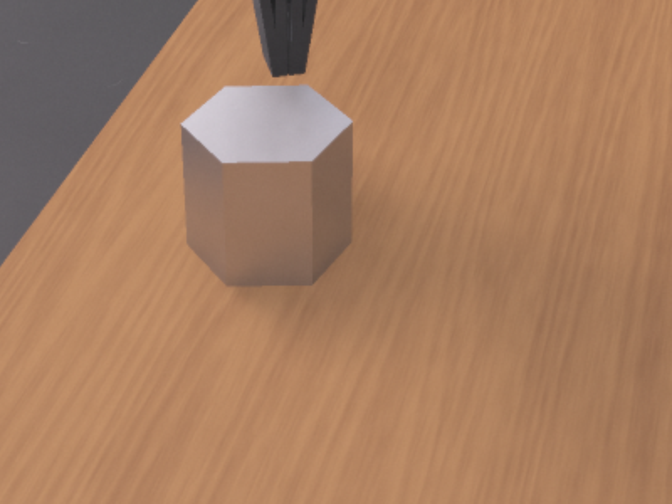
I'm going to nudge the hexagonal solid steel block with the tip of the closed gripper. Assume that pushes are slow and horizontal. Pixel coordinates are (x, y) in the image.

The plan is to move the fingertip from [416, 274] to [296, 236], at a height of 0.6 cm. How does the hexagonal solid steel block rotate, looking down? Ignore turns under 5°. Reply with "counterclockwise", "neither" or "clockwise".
neither
